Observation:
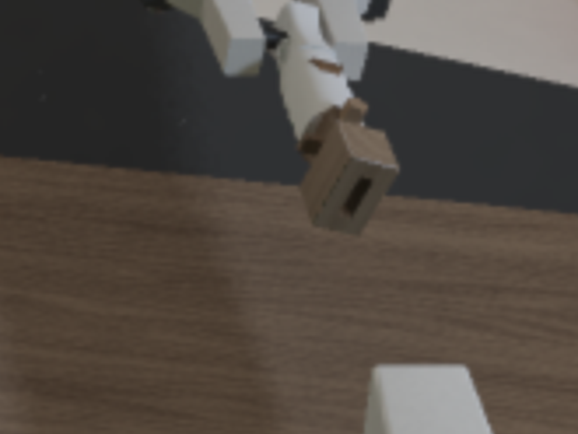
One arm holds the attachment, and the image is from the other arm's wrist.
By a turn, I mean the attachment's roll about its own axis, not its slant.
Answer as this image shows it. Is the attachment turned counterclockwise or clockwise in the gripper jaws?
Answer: Clockwise
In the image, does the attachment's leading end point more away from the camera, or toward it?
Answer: Toward
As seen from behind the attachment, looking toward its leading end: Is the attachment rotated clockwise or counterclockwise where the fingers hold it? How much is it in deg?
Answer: Counterclockwise, 14°
